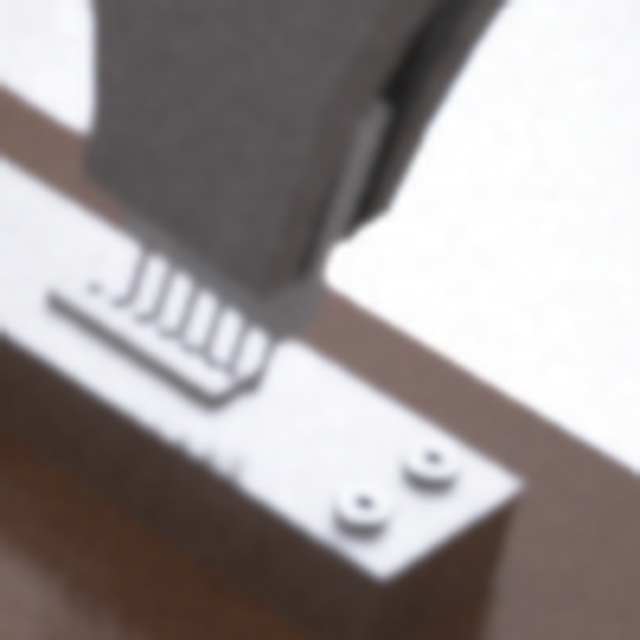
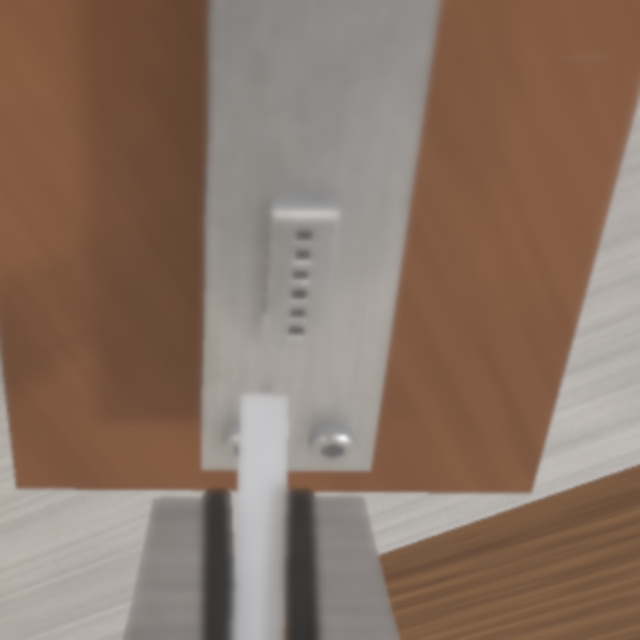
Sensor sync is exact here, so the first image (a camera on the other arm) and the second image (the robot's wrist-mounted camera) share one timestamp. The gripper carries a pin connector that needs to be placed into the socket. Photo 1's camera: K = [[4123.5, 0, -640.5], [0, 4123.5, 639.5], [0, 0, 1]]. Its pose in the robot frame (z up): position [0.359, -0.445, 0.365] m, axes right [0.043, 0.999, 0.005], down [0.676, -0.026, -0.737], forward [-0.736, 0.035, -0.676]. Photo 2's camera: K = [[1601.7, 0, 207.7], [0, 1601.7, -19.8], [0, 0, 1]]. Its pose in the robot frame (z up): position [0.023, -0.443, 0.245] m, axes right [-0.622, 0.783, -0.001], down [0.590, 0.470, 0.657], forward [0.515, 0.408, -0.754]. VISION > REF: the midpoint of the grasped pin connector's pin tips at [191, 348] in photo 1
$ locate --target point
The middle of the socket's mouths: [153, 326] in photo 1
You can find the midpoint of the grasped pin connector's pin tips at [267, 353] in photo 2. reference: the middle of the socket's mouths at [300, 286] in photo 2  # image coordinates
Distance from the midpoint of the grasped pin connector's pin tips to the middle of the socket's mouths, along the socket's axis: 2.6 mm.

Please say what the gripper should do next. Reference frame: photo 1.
Swing the pin connector's back end 6 deg left and 7 deg away from the camera, pivoting on its tip. Turn it 3 deg clockwise, as seen from its back end. Move the pin connector 3.2 mm left and 5.5 mm away from the camera. Then push it straight in.
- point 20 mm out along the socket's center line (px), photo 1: [188, 120]
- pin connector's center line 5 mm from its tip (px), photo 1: [206, 303]
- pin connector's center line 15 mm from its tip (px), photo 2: [262, 527]
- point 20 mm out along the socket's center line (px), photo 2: [311, 502]
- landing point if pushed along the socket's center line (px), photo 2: [266, 328]
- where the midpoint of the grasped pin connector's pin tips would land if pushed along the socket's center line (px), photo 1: [186, 374]
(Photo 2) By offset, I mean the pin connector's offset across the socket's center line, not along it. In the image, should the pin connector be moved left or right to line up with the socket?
Right
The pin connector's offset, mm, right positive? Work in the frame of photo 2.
-3.0 mm
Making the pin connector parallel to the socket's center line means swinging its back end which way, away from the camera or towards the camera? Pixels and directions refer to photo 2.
towards
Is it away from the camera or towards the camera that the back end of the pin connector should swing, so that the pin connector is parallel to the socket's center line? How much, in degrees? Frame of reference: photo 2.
9 deg towards
